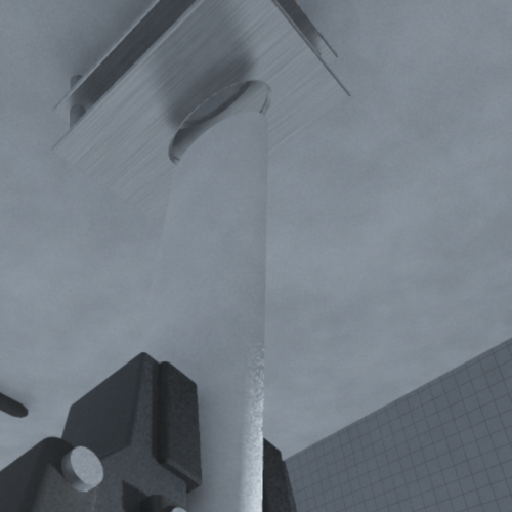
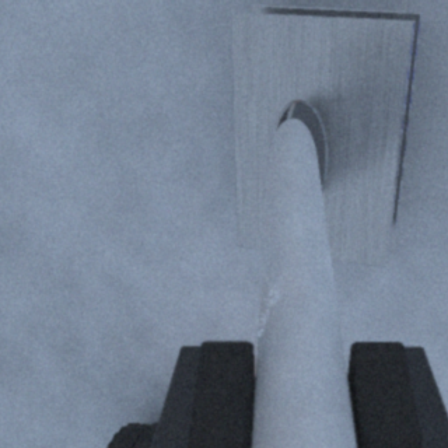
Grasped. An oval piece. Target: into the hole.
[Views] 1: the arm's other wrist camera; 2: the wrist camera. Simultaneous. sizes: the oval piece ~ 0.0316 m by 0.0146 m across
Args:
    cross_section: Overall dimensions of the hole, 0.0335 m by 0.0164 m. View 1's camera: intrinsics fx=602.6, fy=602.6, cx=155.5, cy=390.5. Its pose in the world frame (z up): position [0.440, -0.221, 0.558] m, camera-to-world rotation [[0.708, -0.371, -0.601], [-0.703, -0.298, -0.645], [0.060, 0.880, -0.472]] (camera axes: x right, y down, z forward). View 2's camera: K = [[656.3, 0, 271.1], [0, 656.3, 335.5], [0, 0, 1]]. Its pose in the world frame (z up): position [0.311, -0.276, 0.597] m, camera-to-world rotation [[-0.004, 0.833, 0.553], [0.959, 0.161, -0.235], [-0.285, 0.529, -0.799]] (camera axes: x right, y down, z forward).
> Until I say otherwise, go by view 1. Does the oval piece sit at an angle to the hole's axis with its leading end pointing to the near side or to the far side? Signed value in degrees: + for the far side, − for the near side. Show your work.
Leading end at (218, 153)
50 mm back along its center line: (205, 267)
If it were straight, that would be at (242, 299)
The difference has a component of 31.6 px to the near side
At about 2.66 px/mm, that's 31.6 / 2.66 = 11.9 mm
Its back end leans asin(11.9 / 50) = 14° that way, so its leading end points to the far side
=> 14
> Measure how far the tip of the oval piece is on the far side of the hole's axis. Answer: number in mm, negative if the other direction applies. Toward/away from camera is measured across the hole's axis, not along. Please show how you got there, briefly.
View 1: leading end at (218, 153), hole at (218, 126)
View 2: leading end at (292, 174), hole at (298, 160)
Let g be the gap along the axis, d the offset away from view 1's camera, and s the offset to the right in view 1
s ≈ -0.9 mm
In view 1 it looks 7.0 mm out along the axis: 0.63 g + 0.78 d = 7.0
In view 2 it looks 1.2 mm across the axis (right is positive): -1.0 d + 0.07 s = 1.2
Solving: g = 12.7 mm, d = -1.3 mm
=> -1.3
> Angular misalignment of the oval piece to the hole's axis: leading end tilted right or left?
Right
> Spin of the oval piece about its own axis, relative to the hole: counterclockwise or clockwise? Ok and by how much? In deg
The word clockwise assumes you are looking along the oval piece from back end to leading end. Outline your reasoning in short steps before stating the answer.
Across its leading end, its midline runs from (201, 134) to (235, 172)
Matched to the hole, that would run from (201, 134) to (235, 172)
So it's rolled about 0°
=> 0 degrees
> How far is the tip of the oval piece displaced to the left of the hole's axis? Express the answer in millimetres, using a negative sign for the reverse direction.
0.9
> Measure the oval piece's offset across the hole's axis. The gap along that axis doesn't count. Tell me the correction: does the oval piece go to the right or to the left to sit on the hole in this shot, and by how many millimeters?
To the right, 0.9 millimeters
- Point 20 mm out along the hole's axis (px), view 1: (225, 175)
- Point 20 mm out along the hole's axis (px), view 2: (279, 183)
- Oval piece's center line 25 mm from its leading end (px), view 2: (293, 210)
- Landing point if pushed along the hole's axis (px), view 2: (303, 160)
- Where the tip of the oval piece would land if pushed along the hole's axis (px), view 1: (214, 123)
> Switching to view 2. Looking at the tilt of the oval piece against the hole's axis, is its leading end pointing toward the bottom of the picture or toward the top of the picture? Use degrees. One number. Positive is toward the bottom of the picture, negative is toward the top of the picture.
-1
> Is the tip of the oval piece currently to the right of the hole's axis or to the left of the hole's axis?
Right
